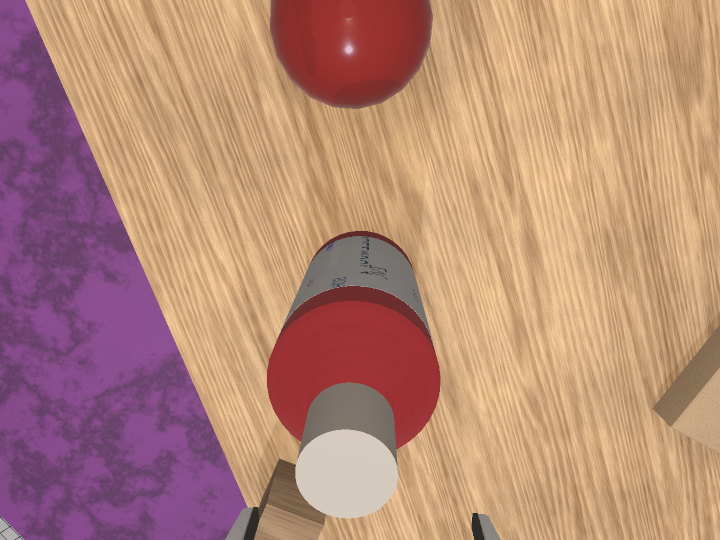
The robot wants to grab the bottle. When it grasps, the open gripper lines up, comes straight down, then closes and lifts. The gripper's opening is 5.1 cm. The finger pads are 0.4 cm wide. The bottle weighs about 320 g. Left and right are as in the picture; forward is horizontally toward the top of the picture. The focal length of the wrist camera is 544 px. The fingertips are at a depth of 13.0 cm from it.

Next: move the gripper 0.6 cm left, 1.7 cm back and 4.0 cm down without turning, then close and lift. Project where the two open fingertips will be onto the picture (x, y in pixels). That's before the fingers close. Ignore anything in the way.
(267, 471) and (427, 475)

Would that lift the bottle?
No.
